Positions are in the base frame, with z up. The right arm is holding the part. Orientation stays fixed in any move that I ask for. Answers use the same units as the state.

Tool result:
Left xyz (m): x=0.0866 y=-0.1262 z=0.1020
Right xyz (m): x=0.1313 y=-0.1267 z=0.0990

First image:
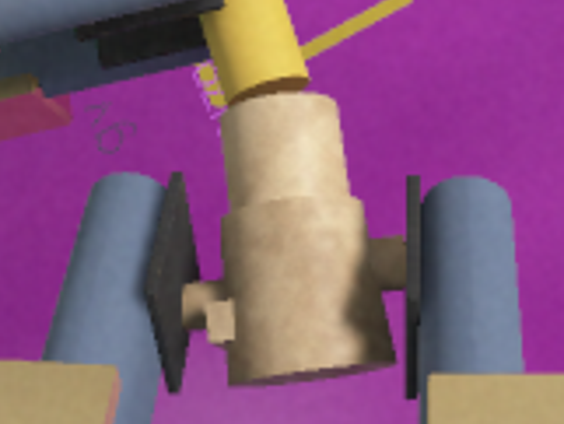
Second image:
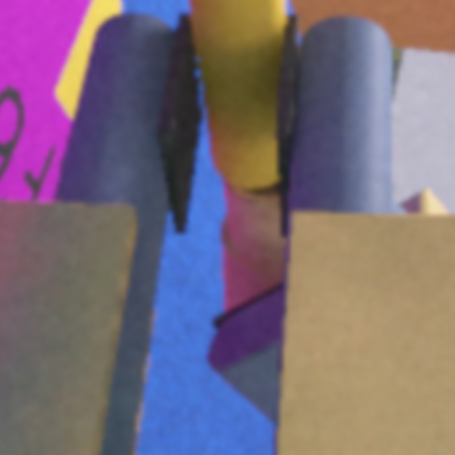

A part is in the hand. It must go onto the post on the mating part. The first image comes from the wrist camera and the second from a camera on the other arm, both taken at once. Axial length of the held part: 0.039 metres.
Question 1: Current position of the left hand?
x=0.0866 y=-0.1262 z=0.1020
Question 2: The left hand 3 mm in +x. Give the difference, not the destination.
x=0.0030 y=0.0000 z=0.0000
